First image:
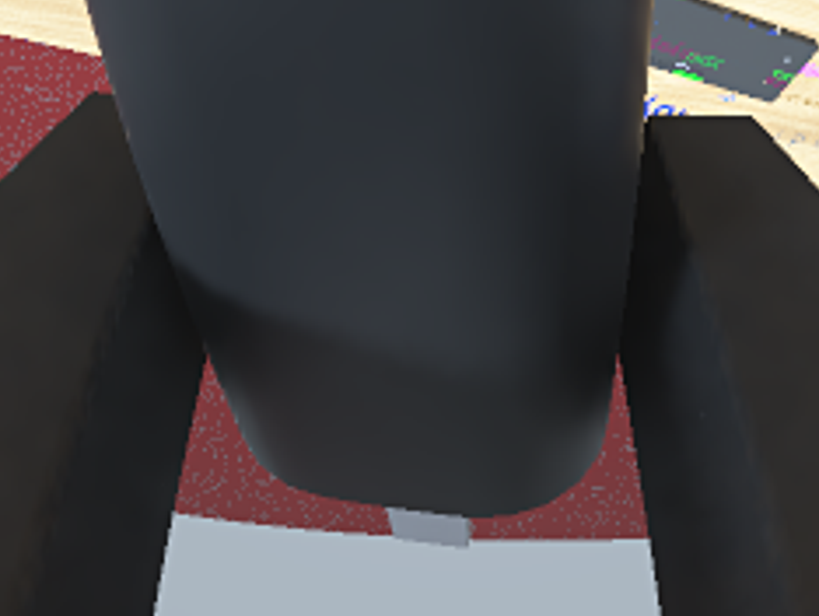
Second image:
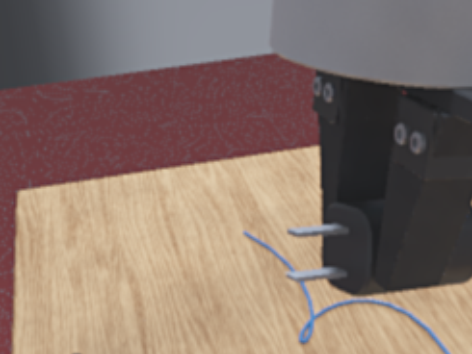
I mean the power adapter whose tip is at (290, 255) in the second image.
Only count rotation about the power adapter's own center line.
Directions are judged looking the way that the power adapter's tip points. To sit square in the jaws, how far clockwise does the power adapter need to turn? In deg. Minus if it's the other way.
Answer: -10.0

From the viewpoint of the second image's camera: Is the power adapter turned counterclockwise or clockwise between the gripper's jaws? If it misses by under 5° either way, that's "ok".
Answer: counterclockwise
